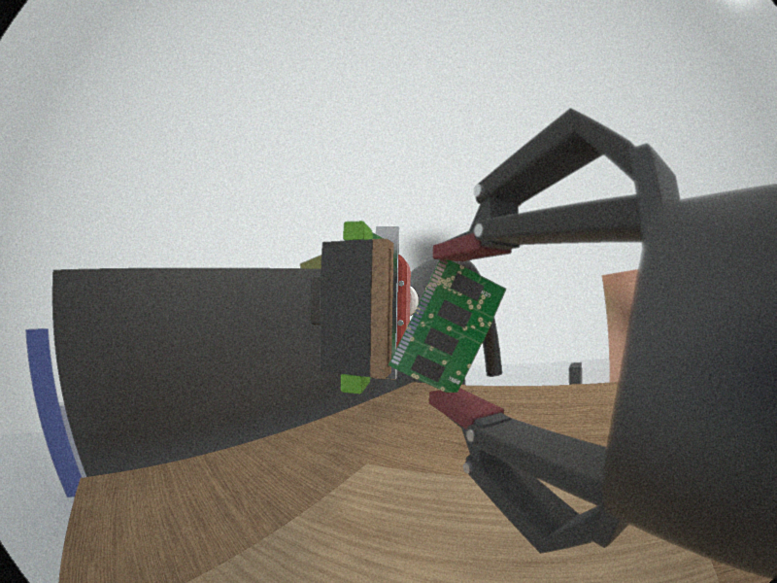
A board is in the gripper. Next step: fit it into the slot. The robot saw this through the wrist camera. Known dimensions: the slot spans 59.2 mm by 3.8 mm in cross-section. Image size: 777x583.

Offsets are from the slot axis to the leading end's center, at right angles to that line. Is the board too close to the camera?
Yes.
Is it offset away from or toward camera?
Toward
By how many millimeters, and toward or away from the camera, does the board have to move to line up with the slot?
5 mm away from the camera.
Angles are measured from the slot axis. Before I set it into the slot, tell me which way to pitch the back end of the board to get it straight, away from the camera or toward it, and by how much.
Toward the camera by 13°
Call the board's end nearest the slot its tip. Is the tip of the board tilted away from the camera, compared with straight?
No
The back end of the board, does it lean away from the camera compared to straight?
Yes
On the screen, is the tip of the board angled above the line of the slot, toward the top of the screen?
Yes
